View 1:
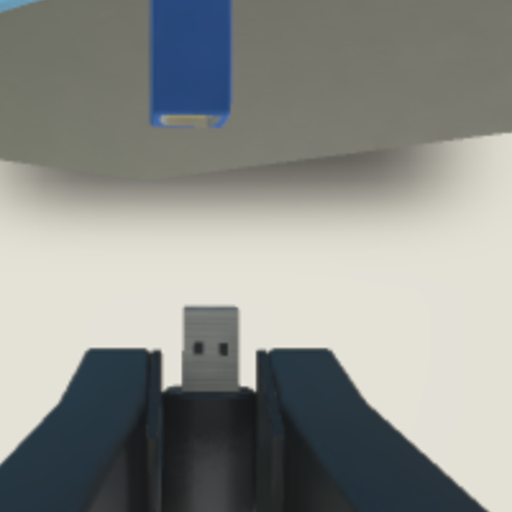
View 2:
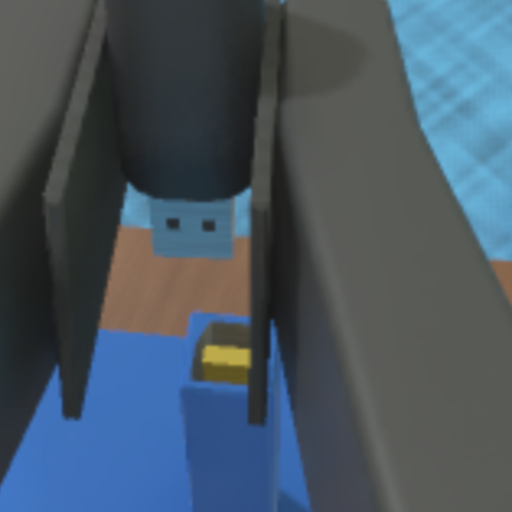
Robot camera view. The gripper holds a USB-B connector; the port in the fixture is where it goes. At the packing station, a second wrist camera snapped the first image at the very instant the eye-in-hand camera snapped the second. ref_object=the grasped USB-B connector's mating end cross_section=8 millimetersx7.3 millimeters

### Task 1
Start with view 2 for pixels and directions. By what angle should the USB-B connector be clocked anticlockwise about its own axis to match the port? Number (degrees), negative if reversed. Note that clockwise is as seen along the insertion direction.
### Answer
-4
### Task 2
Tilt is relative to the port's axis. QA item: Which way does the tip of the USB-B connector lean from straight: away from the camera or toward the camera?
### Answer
The tip leans 5° toward the camera.
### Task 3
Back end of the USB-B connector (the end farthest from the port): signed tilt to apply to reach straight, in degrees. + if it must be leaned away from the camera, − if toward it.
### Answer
-5°
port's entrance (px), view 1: (189, 120)
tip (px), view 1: (210, 306)
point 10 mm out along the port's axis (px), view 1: (189, 190)
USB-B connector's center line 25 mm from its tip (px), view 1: (208, 478)
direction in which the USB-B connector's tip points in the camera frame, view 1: [0.01, -1.00, -0.08]
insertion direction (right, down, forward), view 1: [0.00, -1.00, 0.00]
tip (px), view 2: (195, 230)
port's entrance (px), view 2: (230, 352)
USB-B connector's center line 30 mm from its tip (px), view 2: (187, 22)
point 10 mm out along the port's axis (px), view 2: (228, 310)
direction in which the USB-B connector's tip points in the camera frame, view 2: [-0.03, 0.70, 0.72]
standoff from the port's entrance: 27 mm
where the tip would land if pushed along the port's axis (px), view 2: (204, 353)
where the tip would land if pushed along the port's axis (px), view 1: (210, 120)
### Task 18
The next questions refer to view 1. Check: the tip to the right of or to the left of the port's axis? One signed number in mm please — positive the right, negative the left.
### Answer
3
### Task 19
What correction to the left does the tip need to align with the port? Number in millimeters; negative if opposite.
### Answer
3
